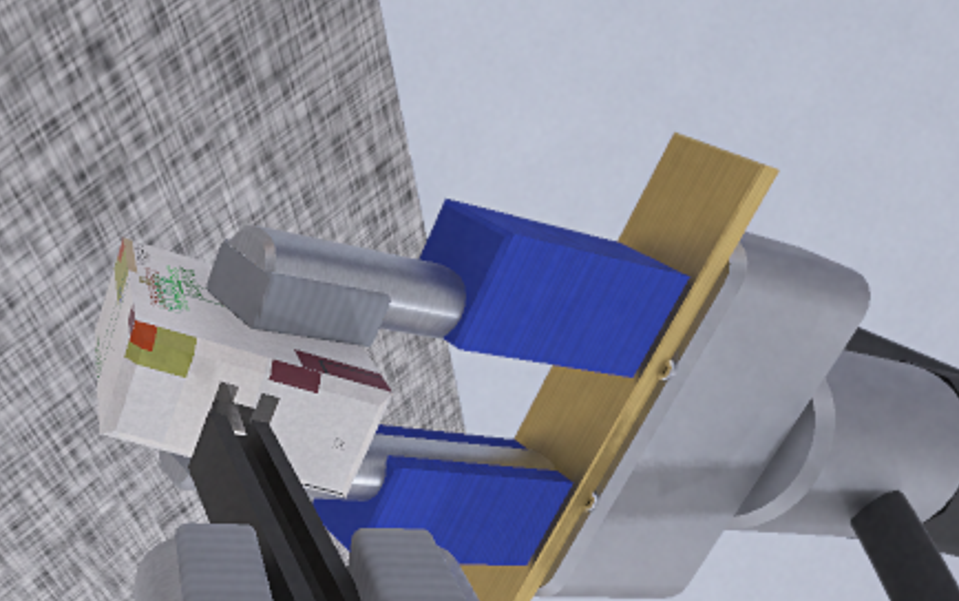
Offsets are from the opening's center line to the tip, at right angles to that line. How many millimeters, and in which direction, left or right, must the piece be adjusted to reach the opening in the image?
3 mm, right
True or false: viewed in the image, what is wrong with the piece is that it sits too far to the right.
False
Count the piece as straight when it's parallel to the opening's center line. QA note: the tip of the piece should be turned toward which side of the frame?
Right
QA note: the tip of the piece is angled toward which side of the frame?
Left
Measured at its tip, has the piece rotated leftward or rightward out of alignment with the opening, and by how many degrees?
Leftward, 5°
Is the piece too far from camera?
No
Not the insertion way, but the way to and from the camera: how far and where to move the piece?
2 mm farther from the camera
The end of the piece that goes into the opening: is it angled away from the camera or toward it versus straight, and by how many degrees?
Toward the camera, 7°
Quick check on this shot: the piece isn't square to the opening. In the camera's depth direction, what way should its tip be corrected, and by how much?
Away from the camera, 7°
